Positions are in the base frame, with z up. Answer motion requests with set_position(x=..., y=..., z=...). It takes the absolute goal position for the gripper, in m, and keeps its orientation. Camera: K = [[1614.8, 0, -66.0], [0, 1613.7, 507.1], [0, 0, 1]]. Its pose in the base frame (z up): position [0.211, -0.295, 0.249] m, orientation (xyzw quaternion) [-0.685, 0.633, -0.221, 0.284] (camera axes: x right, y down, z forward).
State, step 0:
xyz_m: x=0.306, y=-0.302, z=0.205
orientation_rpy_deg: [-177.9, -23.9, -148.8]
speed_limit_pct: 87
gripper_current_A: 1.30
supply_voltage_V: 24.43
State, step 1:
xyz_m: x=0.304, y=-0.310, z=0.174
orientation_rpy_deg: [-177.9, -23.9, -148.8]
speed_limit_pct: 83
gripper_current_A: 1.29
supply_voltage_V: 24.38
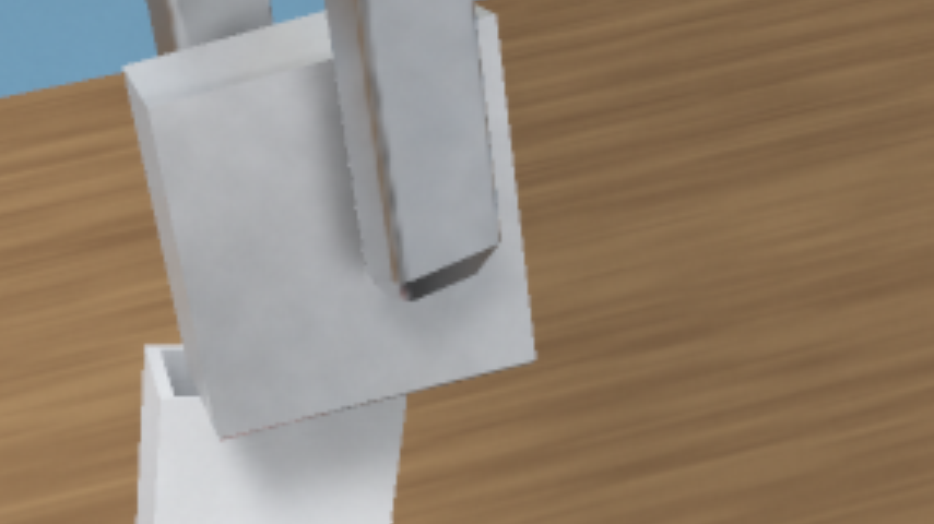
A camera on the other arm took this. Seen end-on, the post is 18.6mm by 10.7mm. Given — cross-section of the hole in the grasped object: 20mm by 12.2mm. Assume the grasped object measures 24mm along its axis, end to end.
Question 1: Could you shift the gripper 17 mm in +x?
set_position(x=0.321, y=-0.310, z=0.174)
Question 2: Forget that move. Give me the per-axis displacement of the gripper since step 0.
x=-0.002, y=-0.008, z=-0.031
